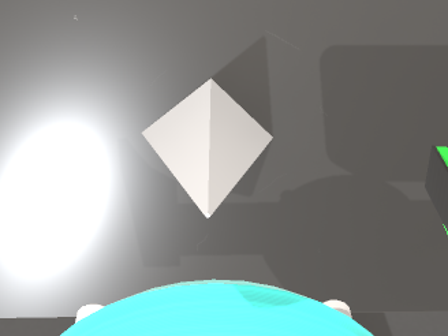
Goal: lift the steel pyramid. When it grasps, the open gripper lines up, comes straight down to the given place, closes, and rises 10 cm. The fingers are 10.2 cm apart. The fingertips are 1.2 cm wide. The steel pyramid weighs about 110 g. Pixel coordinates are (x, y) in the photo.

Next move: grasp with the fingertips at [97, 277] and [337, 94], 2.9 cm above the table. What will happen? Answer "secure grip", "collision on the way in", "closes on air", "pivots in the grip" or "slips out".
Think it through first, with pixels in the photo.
Way in: clear.
The fingers overlap it by 0.9 cm from their tips.
Width at the pads: 0.8 cm
Once gripped, the pads press on it about 25° from head-on.
Weight: about 110 g
Center of mass: [207, 153], 0.0 cm horizontally from the middle of where it's gripped
The pads can hold that.
Answer: secure grip
